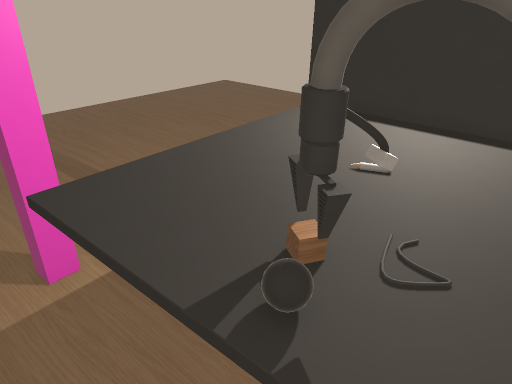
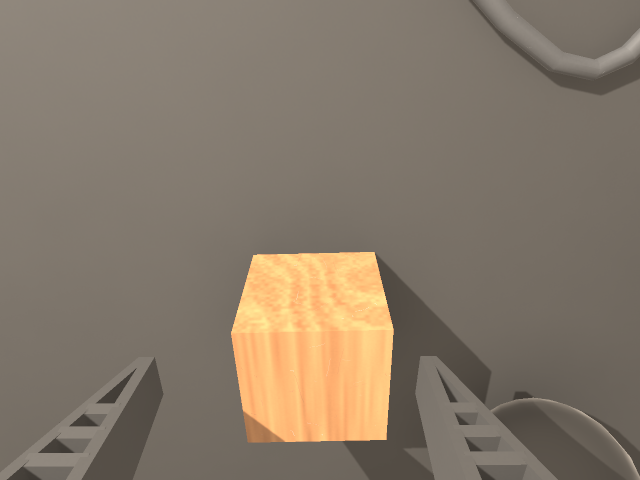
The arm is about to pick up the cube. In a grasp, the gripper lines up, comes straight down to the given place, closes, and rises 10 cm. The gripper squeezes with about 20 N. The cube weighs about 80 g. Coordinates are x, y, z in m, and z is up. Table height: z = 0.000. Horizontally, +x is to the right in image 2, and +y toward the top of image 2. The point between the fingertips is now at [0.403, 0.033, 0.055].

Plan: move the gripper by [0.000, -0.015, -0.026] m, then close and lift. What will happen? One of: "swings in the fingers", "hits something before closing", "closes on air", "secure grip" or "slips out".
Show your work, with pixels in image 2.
Open fingertips: [188, 356] and [399, 356]
Their height above the table: 0.029 m
Way in: clear.
The fingers overlap it by 0.022 m from their tips.
Width at the pads: 0.050 m
Once gripped, the pads press on it head-on.
Weight: about 80 g
Center of mass: [315, 340], 0.005 m horizontally from the middle of where it's gripped
The pads can hold that.
Answer: secure grip
